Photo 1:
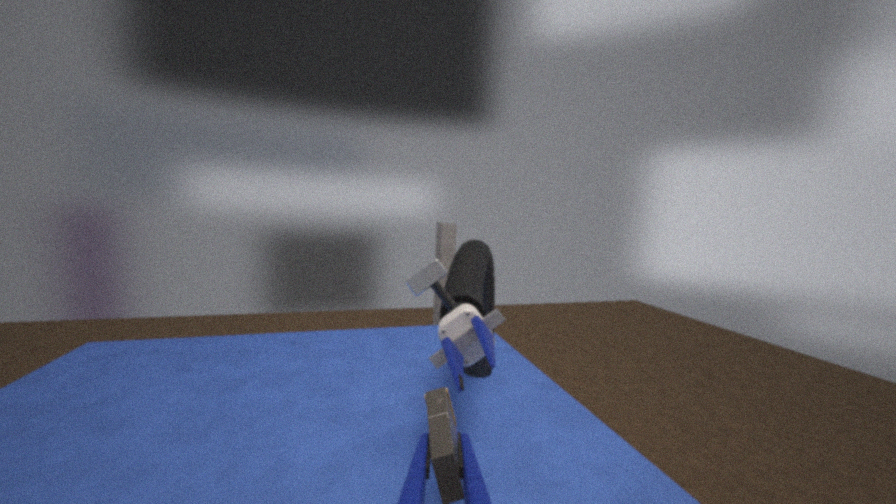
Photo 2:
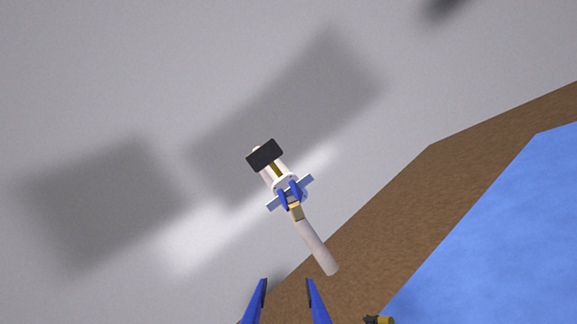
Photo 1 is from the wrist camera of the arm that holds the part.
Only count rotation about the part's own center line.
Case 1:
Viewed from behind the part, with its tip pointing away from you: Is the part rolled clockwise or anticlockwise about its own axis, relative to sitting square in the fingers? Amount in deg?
anticlockwise, 15°
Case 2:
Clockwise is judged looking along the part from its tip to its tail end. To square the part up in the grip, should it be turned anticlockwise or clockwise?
anticlockwise
